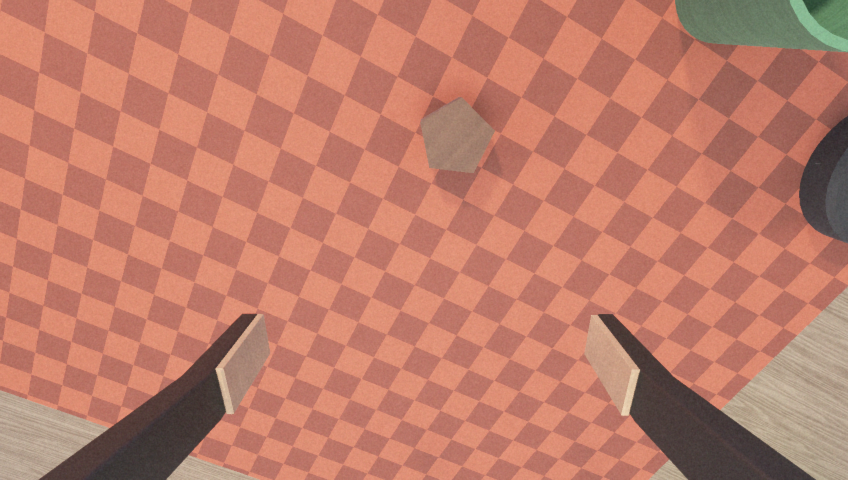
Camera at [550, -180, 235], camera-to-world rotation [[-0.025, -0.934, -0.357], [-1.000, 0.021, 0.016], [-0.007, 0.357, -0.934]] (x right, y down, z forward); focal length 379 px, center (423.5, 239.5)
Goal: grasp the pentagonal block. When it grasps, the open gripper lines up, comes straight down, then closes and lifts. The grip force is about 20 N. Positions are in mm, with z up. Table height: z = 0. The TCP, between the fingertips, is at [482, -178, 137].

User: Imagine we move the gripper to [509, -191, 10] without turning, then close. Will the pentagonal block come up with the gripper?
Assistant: Yes

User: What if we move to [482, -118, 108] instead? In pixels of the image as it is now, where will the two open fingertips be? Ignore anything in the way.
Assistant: [140, 291] and [397, 292]
